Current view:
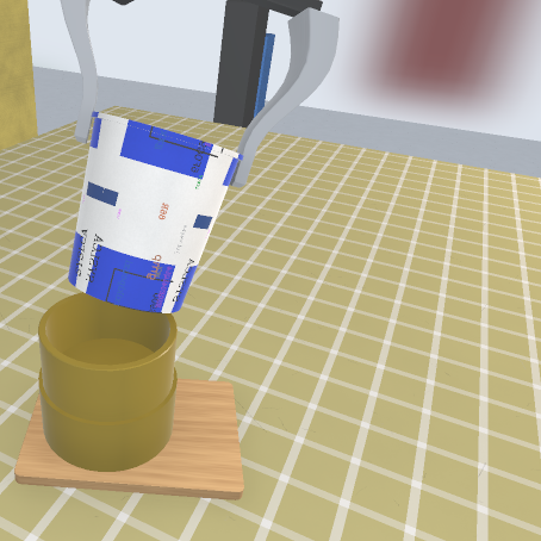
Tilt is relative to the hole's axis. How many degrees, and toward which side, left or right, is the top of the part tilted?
14 degrees, right
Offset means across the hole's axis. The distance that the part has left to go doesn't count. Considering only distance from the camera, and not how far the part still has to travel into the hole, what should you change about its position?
Move it closer to the camera
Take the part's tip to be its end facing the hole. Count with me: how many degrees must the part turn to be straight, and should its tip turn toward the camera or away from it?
17 degrees, away from the camera.
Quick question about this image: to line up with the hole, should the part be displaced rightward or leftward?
It should be displaced leftward.
